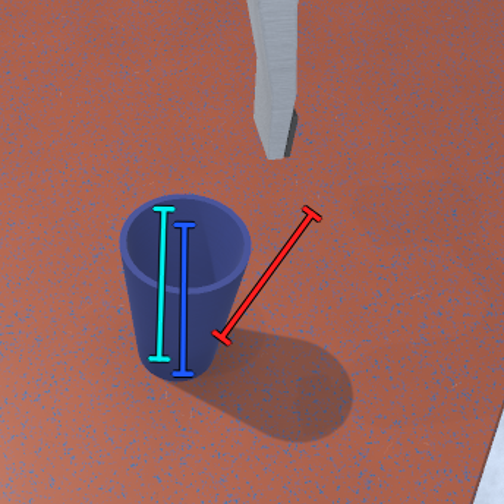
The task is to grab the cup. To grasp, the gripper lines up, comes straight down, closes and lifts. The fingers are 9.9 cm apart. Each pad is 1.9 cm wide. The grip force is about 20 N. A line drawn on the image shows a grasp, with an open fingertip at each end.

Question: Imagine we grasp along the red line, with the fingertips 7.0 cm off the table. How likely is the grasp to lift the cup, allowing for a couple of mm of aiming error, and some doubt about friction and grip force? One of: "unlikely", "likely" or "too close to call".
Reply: unlikely
